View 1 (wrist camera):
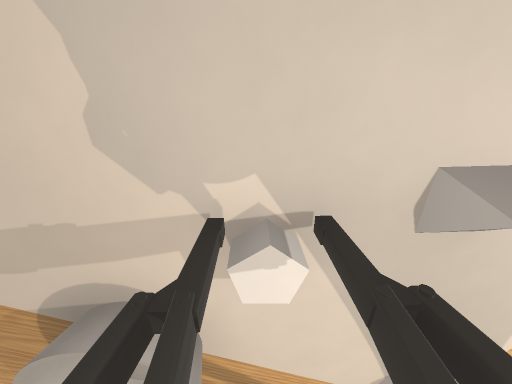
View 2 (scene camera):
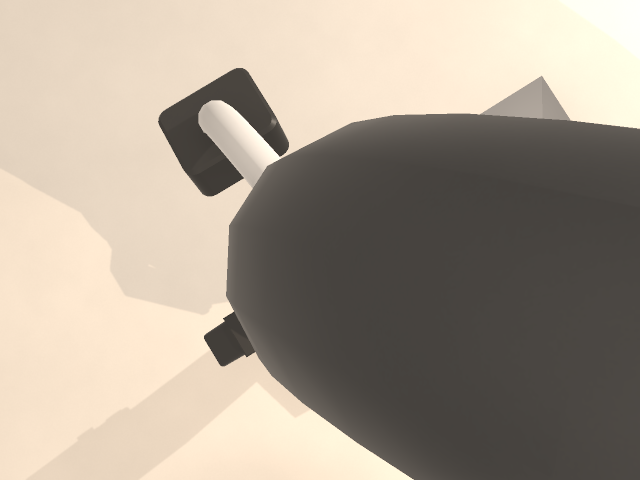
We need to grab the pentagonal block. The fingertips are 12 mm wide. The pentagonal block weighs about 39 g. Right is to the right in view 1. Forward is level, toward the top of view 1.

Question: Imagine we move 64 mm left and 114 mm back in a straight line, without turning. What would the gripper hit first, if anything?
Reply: The pentagonal block
